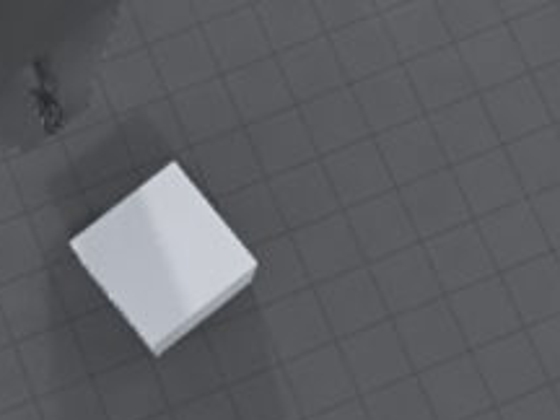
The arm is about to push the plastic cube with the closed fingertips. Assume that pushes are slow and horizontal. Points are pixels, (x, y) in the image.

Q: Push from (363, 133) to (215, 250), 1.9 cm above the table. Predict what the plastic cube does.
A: It slides, and turns clockwise by about 15° (seen from above).

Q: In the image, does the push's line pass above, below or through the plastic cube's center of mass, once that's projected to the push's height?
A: Below it
